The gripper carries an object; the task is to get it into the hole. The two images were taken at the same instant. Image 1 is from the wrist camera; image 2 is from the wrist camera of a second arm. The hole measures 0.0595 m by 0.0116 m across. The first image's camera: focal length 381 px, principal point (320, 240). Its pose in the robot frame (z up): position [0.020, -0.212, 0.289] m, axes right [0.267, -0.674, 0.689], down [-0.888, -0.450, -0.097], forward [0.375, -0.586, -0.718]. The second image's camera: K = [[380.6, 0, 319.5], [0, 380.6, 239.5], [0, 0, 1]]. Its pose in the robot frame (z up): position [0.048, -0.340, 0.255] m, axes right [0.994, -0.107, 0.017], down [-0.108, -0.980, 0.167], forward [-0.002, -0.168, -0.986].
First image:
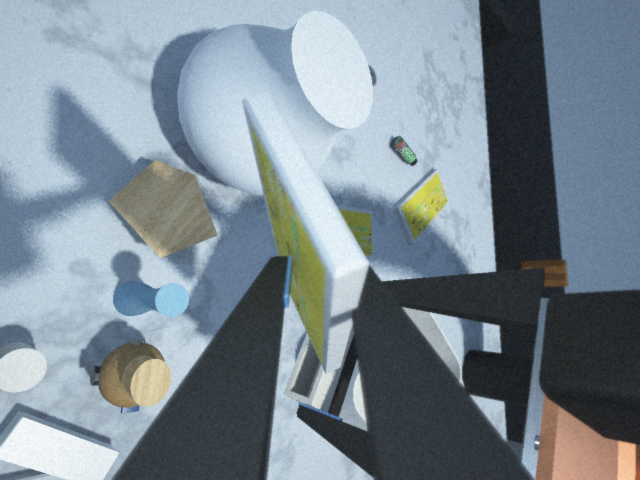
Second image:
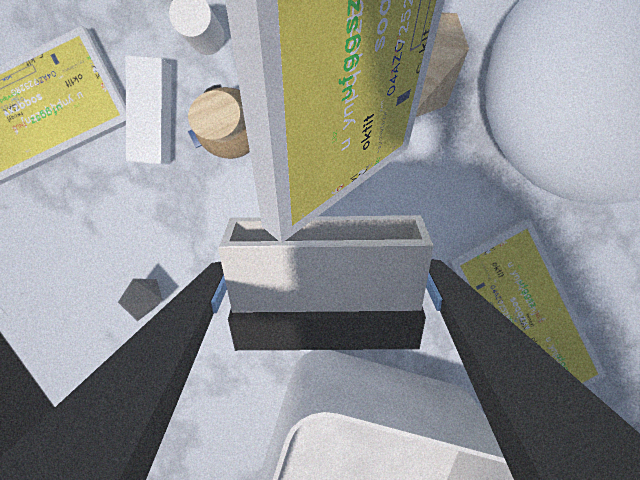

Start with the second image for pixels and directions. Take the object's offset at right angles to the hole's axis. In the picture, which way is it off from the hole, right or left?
right
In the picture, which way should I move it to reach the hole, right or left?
left
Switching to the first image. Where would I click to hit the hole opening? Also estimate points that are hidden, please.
(319, 339)
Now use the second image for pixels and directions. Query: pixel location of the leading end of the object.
(341, 186)
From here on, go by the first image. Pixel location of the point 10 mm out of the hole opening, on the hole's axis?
(313, 333)
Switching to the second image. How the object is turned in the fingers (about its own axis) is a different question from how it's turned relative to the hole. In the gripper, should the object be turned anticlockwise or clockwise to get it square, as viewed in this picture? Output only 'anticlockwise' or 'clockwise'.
clockwise
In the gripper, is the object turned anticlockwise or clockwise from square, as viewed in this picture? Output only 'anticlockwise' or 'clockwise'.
anticlockwise
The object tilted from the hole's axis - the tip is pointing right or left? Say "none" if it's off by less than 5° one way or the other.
none
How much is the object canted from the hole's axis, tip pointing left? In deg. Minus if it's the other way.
2
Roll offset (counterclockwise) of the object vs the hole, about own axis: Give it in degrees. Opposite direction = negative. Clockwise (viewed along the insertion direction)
46
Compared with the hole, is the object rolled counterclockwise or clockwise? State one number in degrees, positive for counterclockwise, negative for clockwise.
46
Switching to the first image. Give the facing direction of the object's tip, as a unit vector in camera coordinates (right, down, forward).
[0.00, 0.47, 0.88]
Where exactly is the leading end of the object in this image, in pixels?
(309, 320)
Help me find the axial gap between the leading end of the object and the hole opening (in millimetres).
13.7
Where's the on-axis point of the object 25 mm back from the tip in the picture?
(308, 305)
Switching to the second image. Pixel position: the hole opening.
(325, 230)
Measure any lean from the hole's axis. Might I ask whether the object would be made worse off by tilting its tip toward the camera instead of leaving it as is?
No
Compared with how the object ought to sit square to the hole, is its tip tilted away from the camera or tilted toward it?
Away from the camera
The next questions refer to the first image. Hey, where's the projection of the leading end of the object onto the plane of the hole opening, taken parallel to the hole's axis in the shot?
(317, 329)
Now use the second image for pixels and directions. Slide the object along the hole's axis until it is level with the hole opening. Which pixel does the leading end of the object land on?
(340, 224)
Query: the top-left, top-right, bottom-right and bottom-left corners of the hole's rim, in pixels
(236, 221), (415, 219), (422, 239), (229, 241)
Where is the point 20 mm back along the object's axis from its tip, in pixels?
(346, 132)
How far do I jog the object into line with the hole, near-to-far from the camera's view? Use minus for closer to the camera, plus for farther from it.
-3.2 mm
